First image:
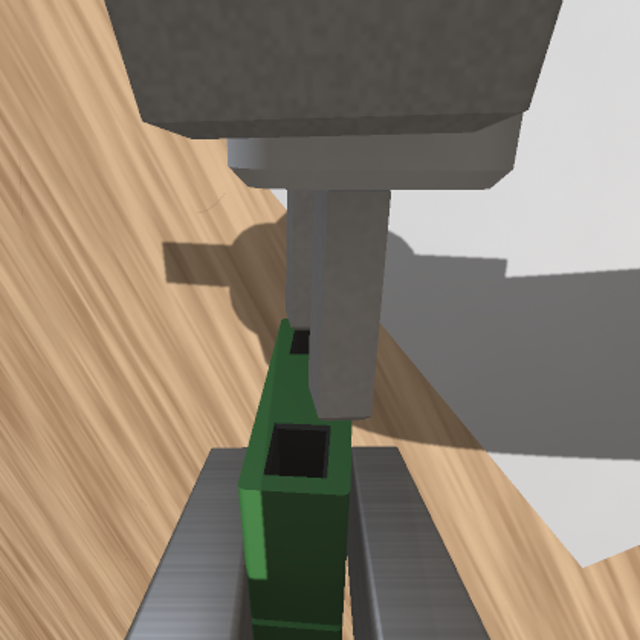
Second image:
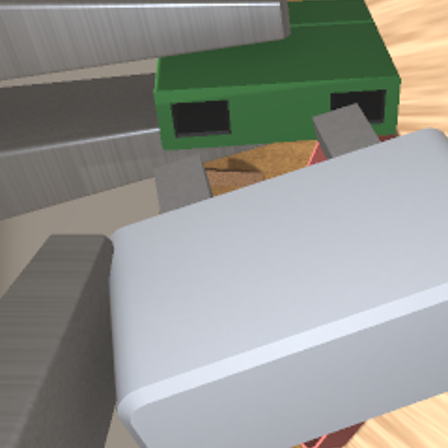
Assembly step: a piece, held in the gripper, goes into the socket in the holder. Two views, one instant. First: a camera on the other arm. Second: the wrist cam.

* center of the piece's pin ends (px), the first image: (318, 356)
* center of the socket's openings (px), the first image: (308, 386)
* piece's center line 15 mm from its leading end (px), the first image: (325, 190)
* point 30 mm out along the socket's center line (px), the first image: (308, 55)
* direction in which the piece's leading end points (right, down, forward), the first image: [-0.01, 0.89, 0.46]
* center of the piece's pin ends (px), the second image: (258, 145)
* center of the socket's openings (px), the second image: (280, 113)
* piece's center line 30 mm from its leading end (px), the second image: (319, 306)
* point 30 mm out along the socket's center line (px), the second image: (305, 259)
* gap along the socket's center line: 5.6 mm
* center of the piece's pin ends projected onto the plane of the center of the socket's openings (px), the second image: (256, 123)
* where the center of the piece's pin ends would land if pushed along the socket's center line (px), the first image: (318, 404)
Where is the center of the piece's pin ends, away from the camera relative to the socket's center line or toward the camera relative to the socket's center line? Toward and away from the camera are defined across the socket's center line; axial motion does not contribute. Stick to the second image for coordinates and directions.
away
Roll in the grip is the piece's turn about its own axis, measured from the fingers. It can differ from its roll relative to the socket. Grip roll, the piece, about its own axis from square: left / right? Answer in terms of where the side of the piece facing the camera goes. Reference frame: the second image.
left
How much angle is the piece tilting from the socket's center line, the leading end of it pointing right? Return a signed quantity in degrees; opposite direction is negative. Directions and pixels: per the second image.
-8
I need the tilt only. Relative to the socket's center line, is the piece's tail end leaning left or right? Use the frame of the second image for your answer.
right
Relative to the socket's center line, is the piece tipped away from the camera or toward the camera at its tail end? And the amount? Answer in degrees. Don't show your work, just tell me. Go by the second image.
away, 2°
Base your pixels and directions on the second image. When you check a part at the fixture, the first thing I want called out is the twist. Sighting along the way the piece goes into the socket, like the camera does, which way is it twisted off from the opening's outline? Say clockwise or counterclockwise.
counterclockwise
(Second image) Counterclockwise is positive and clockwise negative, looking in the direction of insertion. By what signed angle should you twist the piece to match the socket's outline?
-11°
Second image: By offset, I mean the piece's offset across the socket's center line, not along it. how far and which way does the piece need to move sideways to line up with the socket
3.6 mm right
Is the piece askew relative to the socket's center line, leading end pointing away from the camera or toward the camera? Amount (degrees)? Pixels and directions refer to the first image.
toward, 8°
